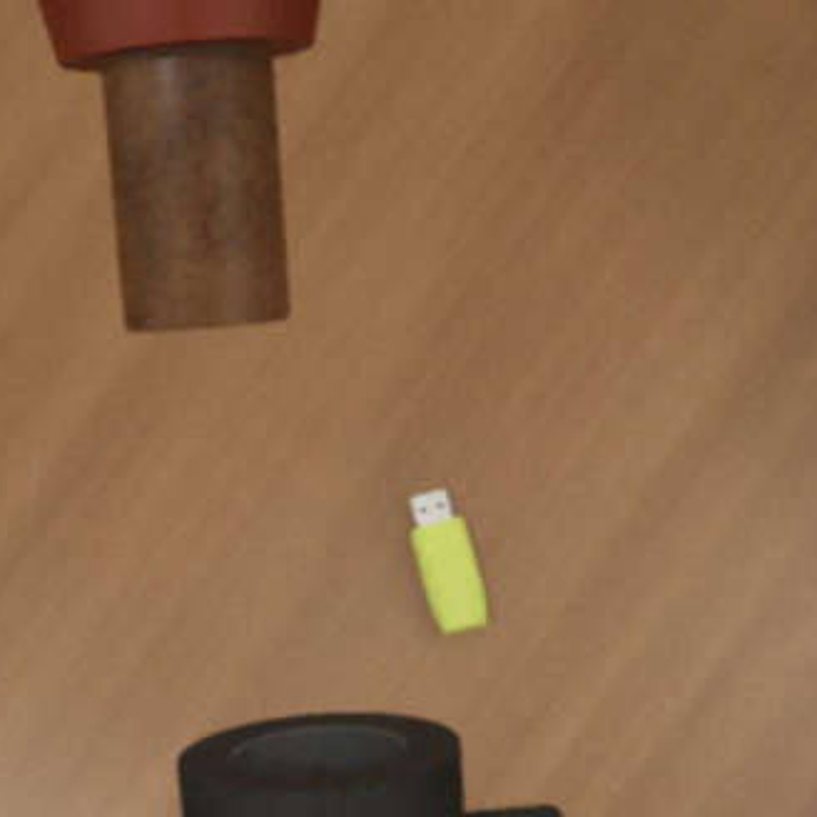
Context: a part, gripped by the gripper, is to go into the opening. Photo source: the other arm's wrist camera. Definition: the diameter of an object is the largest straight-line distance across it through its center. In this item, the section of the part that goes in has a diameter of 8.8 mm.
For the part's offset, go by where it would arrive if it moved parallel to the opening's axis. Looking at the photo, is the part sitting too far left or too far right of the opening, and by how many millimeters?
Too far left, 4.0 mm
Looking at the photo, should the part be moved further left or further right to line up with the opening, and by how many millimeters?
Further right, 4.0 mm
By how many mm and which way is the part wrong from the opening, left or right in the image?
4.0 mm left
